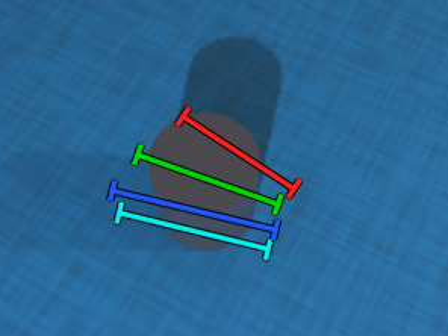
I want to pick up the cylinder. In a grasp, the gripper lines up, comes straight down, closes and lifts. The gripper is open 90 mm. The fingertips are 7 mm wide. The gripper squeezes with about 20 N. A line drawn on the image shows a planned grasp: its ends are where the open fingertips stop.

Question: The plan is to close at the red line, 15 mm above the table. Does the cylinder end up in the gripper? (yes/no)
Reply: no
